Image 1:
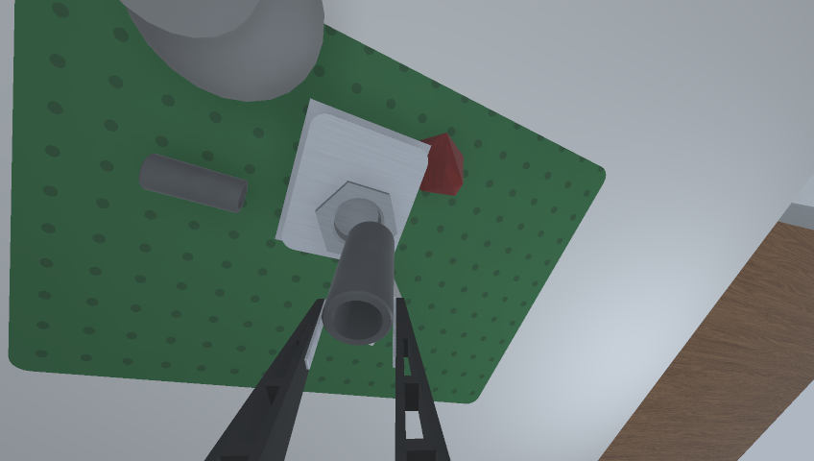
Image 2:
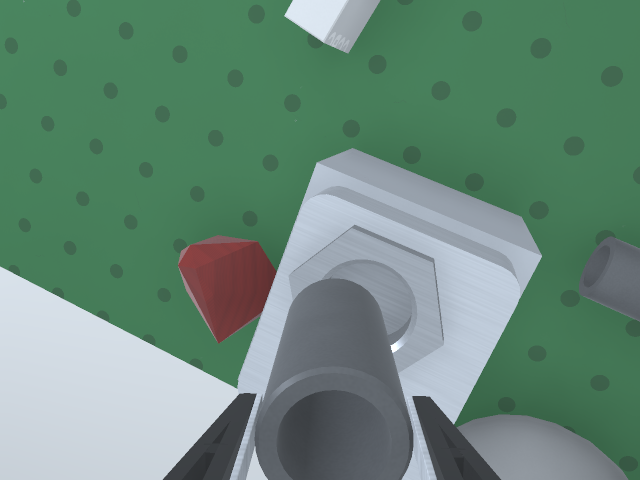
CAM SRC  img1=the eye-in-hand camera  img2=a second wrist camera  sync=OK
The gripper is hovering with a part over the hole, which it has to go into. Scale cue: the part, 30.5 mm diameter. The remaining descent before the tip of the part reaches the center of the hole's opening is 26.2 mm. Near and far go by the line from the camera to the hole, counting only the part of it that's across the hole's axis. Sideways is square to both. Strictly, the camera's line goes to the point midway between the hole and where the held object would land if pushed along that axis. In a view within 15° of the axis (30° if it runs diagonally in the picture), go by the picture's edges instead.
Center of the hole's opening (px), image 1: [358, 223]
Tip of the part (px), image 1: [370, 243]
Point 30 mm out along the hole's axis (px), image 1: [363, 240]
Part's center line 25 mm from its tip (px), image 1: [367, 264]
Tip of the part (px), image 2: [334, 325]
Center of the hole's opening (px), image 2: [364, 309]
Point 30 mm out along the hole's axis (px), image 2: [347, 344]
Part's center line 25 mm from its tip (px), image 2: [334, 355]
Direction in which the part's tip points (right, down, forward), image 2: [0.03, -0.17, 0.98]
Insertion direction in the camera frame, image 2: [0.24, -0.23, 0.94]
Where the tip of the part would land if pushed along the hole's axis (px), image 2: [350, 298]
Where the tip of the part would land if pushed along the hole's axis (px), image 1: [365, 228]
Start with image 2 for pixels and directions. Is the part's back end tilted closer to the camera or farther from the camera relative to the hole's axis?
Closer
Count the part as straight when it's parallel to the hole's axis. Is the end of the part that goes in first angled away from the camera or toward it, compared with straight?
away
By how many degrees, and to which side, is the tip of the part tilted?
9° to the left
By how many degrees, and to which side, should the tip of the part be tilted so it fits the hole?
9° to the right
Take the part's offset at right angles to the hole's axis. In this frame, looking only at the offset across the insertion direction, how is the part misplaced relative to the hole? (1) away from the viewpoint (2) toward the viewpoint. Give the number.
2
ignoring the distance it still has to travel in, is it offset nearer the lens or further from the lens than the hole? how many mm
nearer the lens, 1.6 mm
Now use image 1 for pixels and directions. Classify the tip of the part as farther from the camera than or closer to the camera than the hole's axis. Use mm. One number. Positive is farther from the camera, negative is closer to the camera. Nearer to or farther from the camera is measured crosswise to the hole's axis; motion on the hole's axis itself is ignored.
5.0
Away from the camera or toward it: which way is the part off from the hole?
away
